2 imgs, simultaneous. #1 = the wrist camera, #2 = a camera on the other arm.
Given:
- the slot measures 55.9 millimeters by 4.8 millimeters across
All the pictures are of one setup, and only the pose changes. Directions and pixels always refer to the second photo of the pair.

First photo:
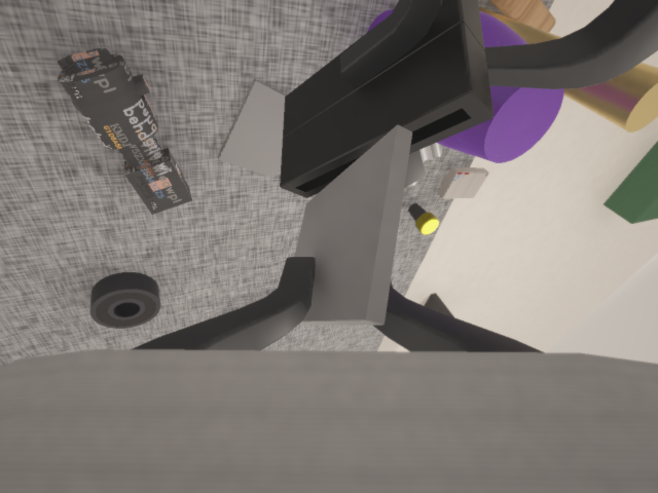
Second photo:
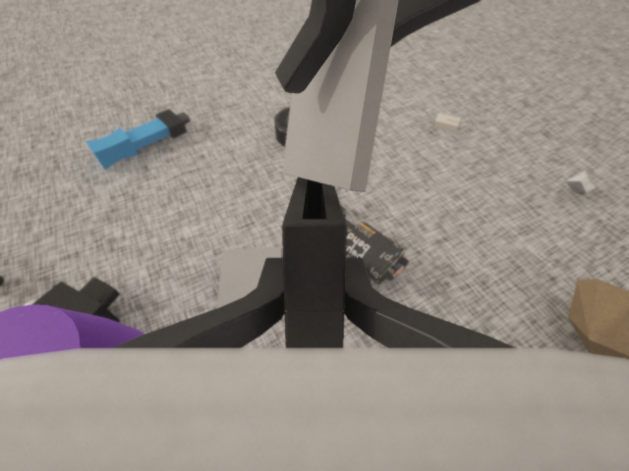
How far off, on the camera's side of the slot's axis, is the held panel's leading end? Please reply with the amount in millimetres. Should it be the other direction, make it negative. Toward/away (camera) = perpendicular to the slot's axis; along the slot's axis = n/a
-8

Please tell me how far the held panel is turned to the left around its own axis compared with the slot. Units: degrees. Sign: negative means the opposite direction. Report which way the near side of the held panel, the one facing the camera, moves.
-20

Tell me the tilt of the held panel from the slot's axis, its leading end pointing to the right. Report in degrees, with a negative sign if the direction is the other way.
-8

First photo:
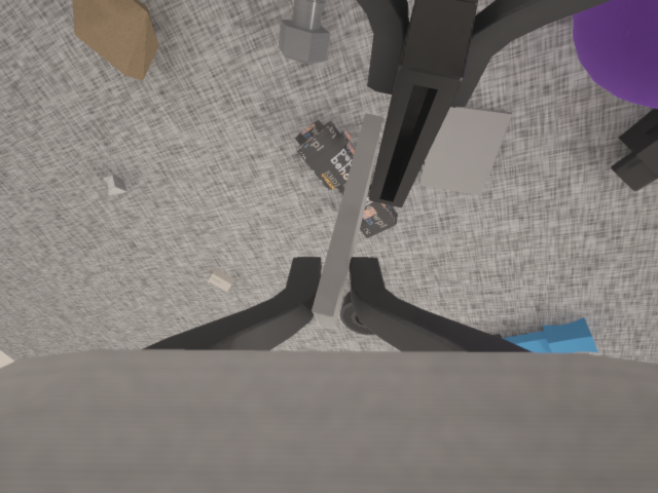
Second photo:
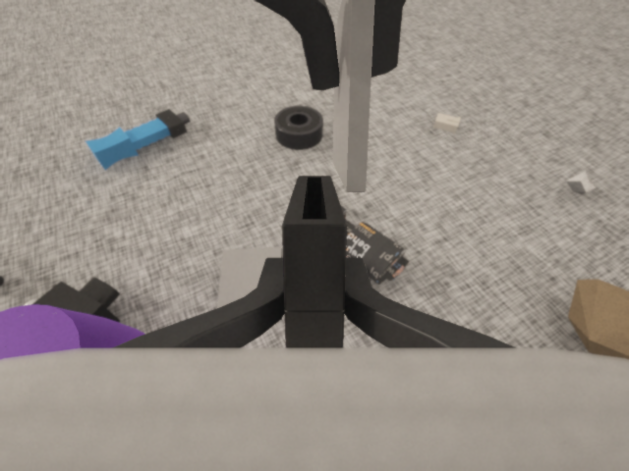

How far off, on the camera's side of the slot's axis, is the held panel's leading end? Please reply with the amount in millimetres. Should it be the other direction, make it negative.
-6

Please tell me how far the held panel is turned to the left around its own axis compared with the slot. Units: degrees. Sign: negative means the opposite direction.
0

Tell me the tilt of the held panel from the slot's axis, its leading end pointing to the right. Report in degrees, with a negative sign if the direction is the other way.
0

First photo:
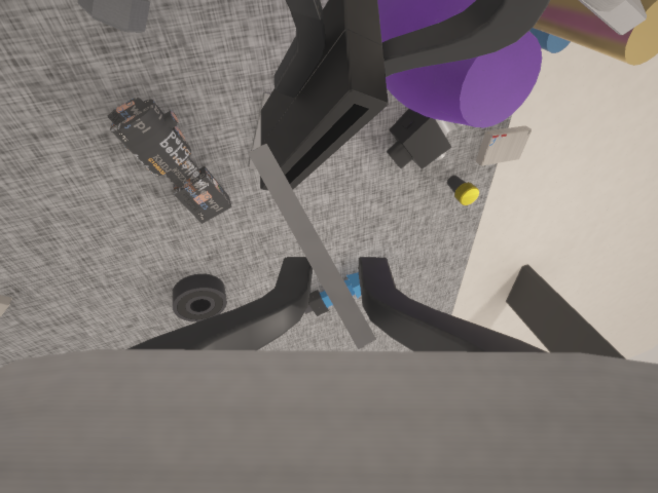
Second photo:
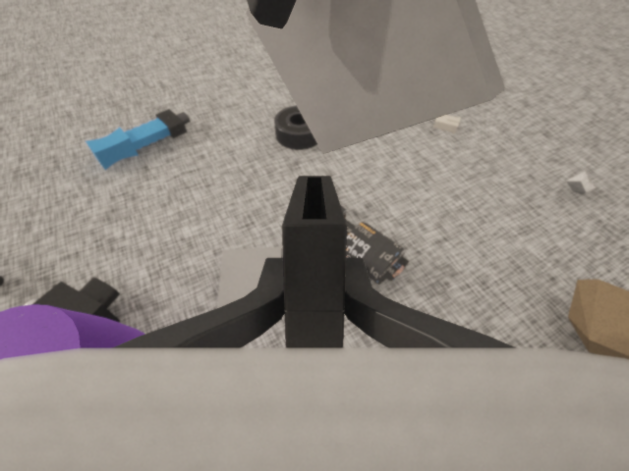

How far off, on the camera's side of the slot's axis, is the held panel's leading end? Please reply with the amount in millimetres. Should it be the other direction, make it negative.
+7

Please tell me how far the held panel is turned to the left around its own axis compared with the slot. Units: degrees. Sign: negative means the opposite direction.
-31

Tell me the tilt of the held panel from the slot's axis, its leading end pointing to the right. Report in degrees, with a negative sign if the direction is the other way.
+29

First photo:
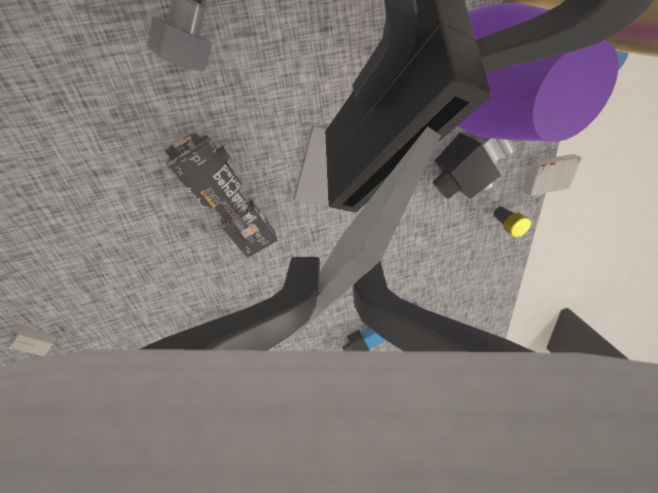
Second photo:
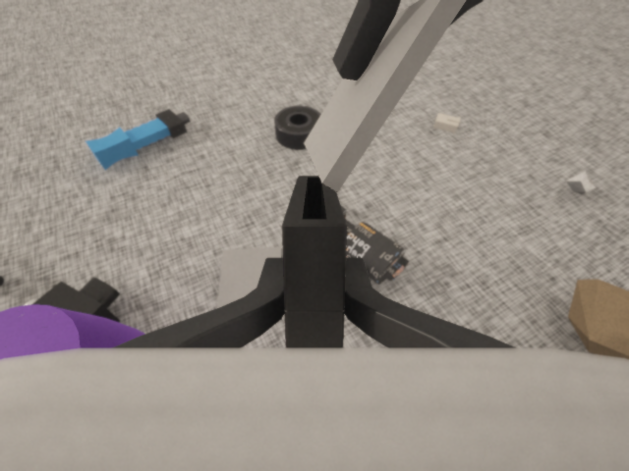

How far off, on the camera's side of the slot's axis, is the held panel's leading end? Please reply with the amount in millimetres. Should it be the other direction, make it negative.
-6

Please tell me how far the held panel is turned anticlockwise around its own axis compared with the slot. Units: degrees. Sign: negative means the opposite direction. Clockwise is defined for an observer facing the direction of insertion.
+7

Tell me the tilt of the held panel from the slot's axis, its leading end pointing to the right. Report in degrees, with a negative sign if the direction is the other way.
-32

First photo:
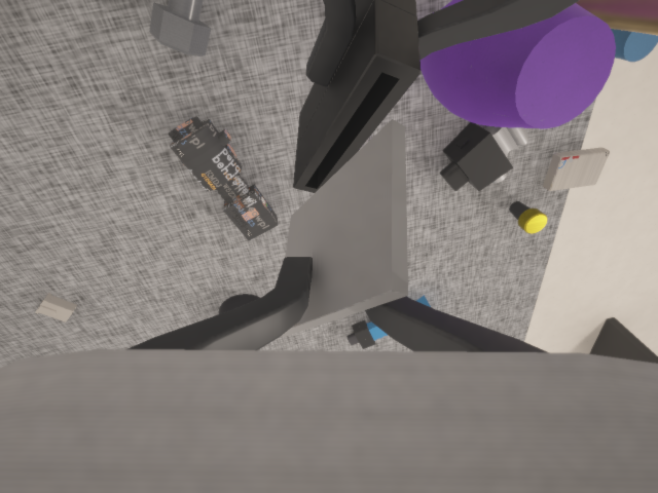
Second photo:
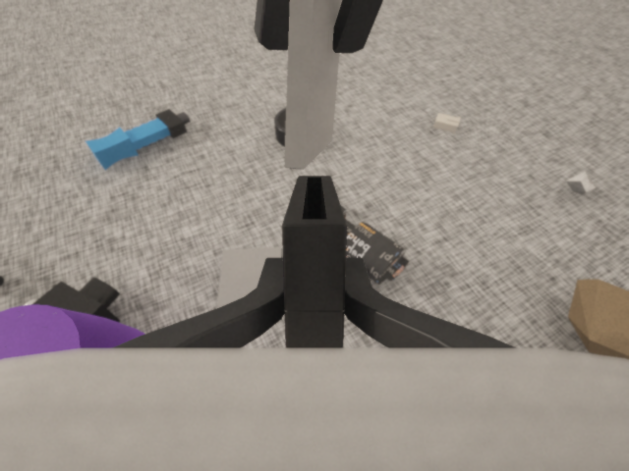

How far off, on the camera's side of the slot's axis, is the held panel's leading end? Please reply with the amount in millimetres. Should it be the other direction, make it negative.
-3

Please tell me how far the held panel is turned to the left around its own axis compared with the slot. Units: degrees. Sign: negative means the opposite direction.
+8

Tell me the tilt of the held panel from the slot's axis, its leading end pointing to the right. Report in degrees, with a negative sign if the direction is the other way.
-4
